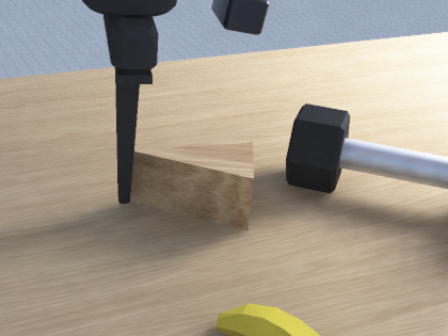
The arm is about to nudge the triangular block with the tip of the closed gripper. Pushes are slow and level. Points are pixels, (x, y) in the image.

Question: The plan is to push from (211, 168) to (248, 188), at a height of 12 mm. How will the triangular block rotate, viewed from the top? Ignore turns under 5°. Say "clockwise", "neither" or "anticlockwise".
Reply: clockwise

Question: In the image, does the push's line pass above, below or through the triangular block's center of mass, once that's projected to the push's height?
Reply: Above it

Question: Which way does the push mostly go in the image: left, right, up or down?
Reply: right
